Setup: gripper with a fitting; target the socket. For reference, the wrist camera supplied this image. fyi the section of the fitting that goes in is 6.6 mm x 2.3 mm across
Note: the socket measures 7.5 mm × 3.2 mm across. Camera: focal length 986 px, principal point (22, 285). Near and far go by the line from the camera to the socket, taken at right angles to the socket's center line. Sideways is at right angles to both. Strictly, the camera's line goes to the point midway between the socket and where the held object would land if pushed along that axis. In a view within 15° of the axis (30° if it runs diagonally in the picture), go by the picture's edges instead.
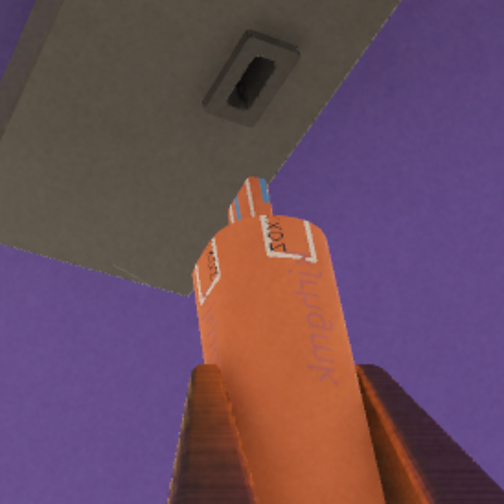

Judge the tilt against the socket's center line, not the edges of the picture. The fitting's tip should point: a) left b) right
a

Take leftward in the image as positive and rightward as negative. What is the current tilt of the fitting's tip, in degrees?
-3.1°

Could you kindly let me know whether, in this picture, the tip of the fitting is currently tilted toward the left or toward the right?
The tip is tilted toward the right.

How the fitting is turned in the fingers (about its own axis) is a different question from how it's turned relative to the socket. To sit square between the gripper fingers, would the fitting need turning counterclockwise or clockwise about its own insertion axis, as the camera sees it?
Counterclockwise

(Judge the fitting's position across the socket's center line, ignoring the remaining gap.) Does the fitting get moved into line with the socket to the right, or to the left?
right

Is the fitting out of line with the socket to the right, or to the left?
left

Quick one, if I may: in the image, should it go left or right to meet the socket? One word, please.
right

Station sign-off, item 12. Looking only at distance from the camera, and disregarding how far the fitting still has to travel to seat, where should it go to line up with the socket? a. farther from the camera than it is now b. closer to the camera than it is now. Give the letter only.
b

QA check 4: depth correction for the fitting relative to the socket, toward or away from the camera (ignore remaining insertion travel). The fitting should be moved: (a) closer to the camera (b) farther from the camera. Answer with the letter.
a

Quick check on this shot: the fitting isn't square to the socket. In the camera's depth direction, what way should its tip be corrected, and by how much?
Away from the camera, 7.7°

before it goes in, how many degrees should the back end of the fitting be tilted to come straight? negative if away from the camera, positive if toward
+7.7°

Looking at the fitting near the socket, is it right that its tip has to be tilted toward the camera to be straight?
No

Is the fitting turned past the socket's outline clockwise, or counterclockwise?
counterclockwise
